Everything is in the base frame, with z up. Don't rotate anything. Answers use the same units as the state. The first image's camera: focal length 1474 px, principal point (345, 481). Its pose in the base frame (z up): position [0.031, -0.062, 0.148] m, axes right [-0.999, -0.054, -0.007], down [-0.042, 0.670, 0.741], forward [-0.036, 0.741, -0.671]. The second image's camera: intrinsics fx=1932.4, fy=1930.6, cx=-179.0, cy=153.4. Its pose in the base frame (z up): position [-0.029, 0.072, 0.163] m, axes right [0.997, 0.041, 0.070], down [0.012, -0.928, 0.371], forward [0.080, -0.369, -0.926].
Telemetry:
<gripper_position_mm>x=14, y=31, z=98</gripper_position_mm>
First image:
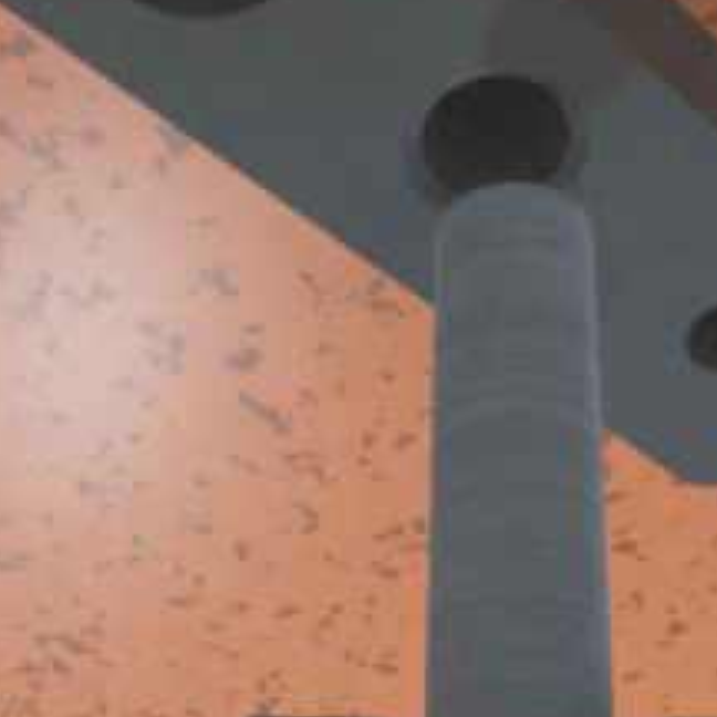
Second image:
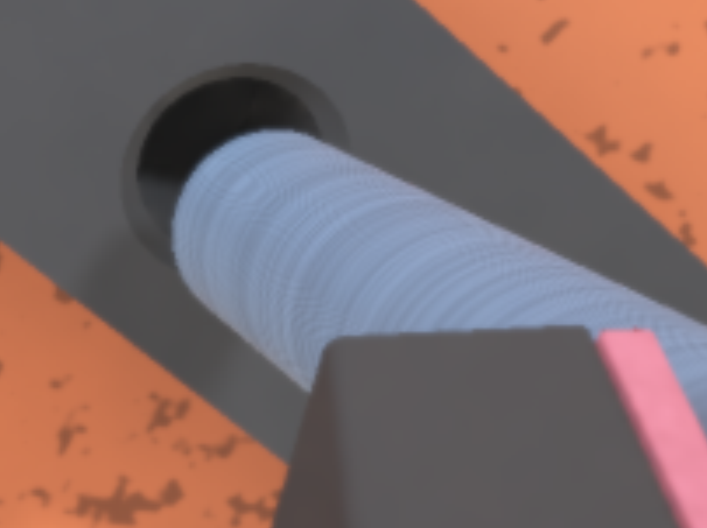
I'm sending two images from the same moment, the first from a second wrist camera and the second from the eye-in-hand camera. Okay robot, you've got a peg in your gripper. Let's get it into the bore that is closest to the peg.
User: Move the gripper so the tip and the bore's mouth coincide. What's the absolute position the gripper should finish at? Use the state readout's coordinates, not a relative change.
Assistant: x=15, y=30, z=86
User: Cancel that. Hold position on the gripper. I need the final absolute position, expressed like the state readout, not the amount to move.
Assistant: x=14, y=31, z=98
